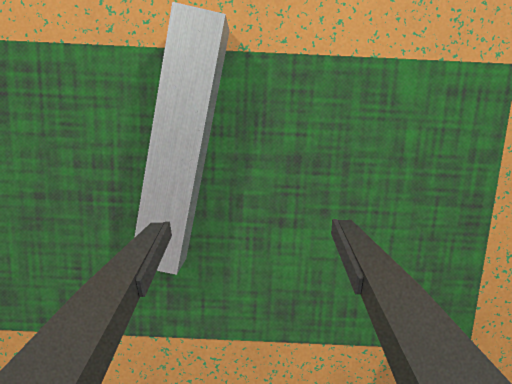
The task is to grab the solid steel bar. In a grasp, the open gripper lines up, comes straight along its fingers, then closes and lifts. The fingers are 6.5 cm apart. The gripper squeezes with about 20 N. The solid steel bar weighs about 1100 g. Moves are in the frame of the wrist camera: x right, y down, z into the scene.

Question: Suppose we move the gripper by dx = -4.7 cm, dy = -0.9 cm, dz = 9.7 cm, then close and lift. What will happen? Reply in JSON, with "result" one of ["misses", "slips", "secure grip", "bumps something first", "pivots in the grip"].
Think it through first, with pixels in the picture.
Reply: Open fingertips: (140, 199) and (232, 198)
Their height above the table: 0.6 cm
Way in: clear.
The fingers overlap it by 2.5 cm from their tips.
Width at the pads: 3.3 cm
Once gripped, the pads press on it about 10° from head-on.
Weight: about 1100 g
Center of mass: (180, 147)
That's more twist than the pads can resist.
Answer: {"result": "pivots in the grip"}
